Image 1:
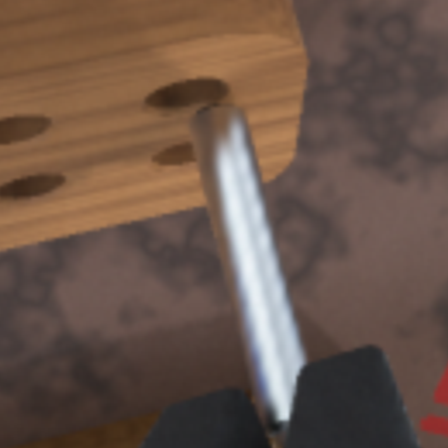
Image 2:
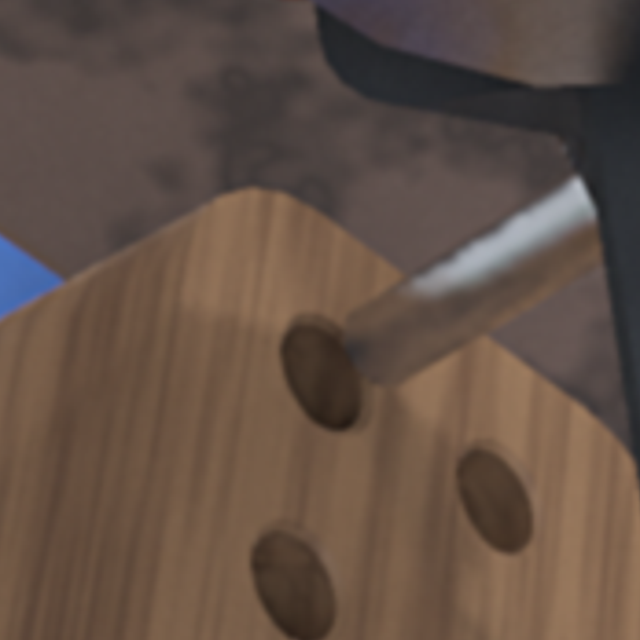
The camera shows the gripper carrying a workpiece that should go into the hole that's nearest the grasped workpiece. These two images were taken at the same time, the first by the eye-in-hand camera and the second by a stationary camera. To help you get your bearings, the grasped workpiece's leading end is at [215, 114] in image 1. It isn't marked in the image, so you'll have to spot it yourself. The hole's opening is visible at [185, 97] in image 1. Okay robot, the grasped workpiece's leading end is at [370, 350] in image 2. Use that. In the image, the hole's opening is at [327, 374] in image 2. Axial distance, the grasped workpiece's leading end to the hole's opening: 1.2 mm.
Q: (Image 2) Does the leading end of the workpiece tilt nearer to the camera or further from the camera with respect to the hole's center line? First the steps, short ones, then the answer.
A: If it were straight, the workpiece would be seen about 54° from end-on
It's seen about 50° from end-on
Its tail end leans 54 - 50 = 4° nearer to the camera, so its leading end points further from the camera
So: further

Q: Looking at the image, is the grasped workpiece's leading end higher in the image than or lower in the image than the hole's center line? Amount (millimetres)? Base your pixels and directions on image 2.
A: 0.1 mm higher

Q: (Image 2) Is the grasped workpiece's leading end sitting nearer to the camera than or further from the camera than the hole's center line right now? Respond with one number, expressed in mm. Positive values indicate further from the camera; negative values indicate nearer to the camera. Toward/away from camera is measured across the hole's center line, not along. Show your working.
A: Image 2: leading end at [370, 350], hole at [327, 374]
Image 1: leading end at [215, 114], hole at [185, 97]
Let g be the gap along the axis, d the offset away from image 2's camera, and s the offset downward in image 2
s ≈ -0.1 mm
In image 2 it looks 2.5 mm out along the axis: 0.8 g + 0.59 d = 2.5
In image 1 it looks 1.9 mm across the axis (right is positive): 0.71 d - 0.71 s = 1.9
Solving: g = 1.2 mm, d = 2.6 mm
So: 2.6

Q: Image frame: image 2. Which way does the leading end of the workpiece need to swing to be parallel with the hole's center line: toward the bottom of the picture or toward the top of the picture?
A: up
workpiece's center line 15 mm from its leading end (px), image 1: [259, 292]
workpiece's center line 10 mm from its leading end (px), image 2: [501, 271]
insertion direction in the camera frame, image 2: [-0.74, 0.38, 0.56]
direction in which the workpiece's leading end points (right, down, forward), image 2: [-0.67, 0.41, 0.61]
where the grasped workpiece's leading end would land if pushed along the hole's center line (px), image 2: [354, 359]
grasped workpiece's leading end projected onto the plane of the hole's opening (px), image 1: [212, 100]

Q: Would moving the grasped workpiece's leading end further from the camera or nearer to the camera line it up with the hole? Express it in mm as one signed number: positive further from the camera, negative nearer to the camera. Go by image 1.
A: -1.9

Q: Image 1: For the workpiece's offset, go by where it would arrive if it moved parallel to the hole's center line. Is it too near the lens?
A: No
